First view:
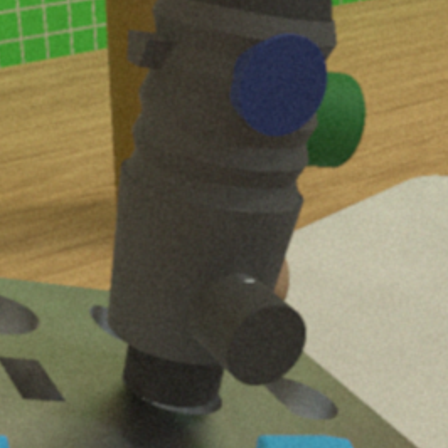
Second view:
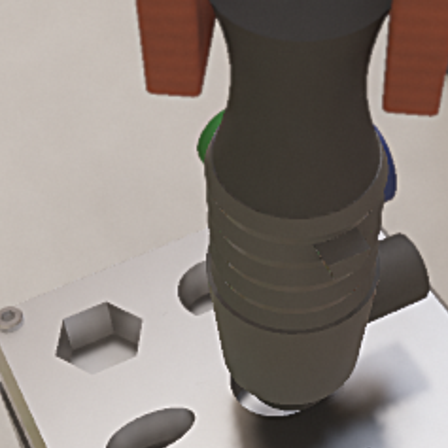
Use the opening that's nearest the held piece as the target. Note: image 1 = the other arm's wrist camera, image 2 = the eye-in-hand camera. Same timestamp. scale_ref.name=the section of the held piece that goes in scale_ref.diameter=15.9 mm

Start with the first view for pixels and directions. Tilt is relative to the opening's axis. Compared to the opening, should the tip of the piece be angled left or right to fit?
Left.
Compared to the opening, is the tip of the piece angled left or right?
Right.
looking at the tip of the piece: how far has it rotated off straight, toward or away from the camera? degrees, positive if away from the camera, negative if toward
+4°
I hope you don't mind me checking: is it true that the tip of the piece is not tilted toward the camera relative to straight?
Yes
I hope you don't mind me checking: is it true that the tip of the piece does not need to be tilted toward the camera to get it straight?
No
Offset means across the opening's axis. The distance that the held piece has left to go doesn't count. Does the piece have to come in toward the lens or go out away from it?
out
